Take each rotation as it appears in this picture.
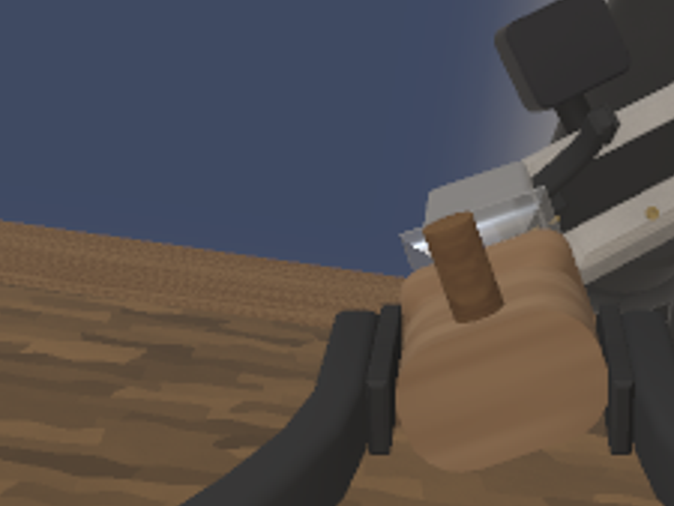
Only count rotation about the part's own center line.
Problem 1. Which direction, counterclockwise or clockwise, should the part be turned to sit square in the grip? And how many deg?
19 degrees clockwise
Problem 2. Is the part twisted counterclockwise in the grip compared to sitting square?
yes
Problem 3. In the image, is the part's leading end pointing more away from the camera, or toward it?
away
